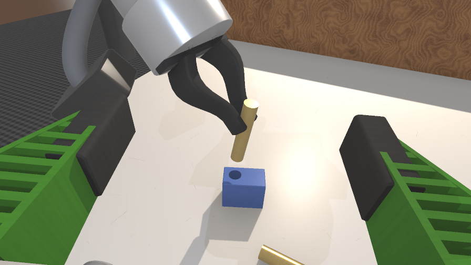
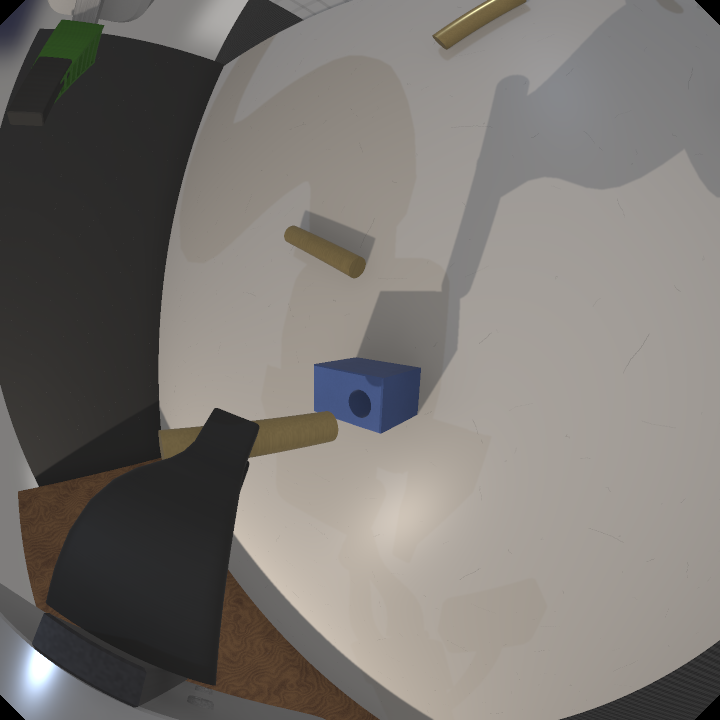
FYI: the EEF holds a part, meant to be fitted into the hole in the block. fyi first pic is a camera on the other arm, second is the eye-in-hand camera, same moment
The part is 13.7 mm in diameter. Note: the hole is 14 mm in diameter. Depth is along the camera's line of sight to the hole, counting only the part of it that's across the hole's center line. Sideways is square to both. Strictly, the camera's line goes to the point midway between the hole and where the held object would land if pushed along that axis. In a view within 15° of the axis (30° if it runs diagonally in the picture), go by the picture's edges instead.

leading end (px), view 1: x=236, y=157
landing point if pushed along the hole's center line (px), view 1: x=236, y=170

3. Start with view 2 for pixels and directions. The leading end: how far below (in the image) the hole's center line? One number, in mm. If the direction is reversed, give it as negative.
5.0

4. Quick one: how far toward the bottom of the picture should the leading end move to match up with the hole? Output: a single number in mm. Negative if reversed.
-5.0

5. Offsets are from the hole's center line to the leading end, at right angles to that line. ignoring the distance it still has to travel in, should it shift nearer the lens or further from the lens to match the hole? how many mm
nearer the lens, 3.9 mm

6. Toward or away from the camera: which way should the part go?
Toward the camera

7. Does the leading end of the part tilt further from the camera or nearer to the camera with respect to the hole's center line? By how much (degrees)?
nearer, 5°

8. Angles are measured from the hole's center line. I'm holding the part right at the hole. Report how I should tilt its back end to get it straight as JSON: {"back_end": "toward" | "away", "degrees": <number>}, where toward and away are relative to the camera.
{"back_end": "toward", "degrees": 5}
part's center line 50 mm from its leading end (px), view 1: x=246, y=121
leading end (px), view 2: x=328, y=426
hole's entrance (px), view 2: x=359, y=403
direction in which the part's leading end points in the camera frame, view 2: [0.73, -0.01, 0.68]
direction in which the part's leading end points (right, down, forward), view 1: [-0.18, 0.74, 0.65]
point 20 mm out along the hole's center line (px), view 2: x=330, y=413
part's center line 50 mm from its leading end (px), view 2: x=218, y=443
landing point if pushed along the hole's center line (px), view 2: x=357, y=415
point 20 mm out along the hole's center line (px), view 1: x=235, y=161
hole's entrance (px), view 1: x=235, y=174
